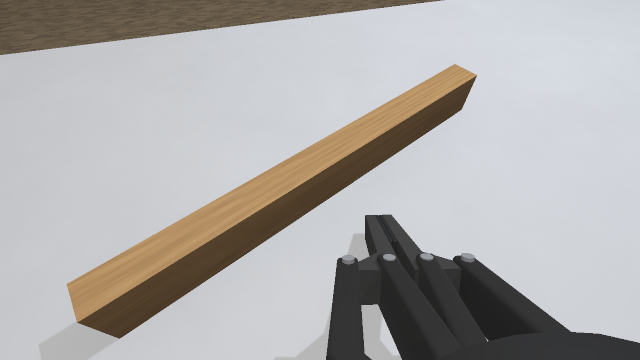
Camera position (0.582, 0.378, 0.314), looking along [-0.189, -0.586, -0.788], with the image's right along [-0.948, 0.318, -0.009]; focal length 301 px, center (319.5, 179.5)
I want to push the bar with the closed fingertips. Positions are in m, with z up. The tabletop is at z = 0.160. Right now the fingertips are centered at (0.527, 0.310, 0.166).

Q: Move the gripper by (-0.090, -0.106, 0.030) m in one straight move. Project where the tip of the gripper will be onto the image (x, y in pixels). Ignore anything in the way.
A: (432, 51)

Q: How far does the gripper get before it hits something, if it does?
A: About 0.055 m

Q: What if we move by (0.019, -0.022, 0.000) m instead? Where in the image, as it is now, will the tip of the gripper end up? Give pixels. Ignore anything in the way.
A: (331, 204)

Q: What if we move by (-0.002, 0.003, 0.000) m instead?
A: (384, 230)

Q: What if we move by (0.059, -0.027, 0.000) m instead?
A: (262, 217)
